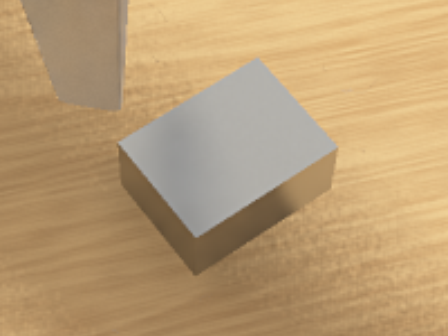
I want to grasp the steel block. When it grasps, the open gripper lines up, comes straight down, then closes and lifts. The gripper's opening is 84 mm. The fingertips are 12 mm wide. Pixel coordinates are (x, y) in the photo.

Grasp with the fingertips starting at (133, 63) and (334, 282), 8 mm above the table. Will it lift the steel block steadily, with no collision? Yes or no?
Yes
